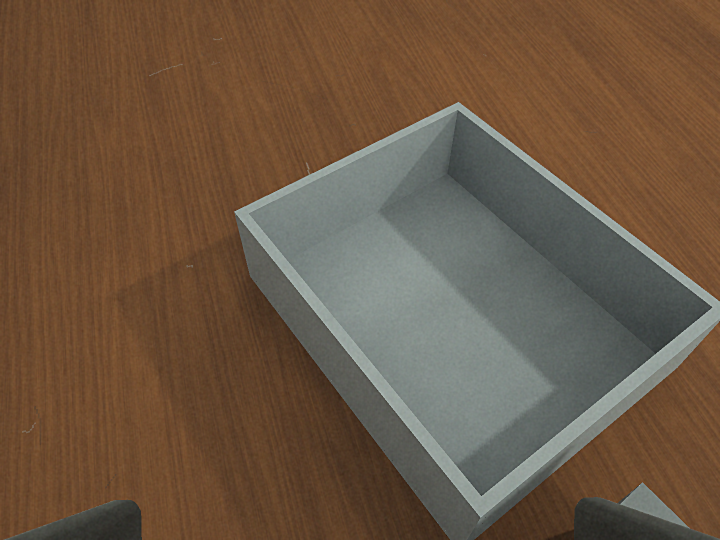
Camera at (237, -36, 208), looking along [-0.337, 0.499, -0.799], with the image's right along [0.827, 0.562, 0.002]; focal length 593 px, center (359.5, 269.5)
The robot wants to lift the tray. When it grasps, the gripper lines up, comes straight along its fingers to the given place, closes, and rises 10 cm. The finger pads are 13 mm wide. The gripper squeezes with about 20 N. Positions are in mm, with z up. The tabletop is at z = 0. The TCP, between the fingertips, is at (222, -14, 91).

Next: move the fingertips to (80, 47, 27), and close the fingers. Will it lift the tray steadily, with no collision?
No.

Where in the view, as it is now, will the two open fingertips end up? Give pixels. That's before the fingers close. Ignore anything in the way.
(53, 228) and (251, 227)

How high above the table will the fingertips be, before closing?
27 mm
